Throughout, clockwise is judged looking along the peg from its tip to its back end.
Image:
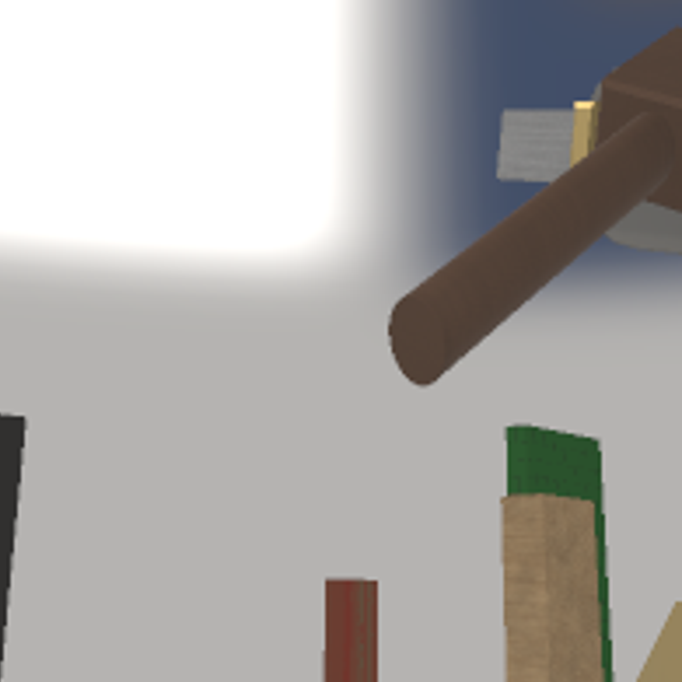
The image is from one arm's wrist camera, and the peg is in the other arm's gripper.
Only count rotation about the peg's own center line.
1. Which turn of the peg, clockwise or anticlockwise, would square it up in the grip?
anticlockwise
